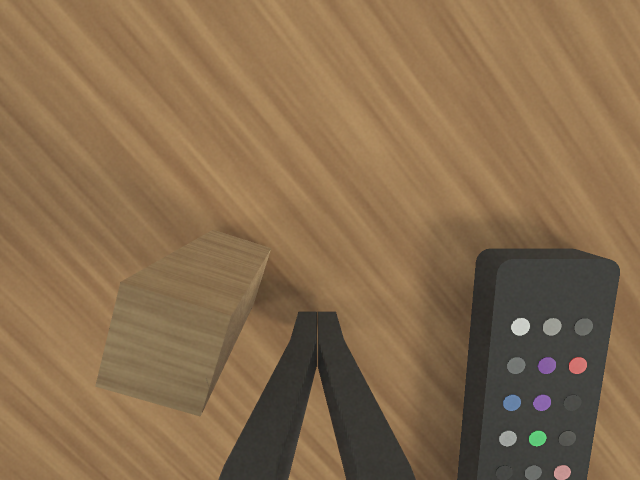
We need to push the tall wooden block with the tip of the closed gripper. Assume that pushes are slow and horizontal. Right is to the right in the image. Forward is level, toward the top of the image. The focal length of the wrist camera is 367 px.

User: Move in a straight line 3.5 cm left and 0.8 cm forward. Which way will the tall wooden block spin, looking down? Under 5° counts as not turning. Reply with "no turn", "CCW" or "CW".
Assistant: CW
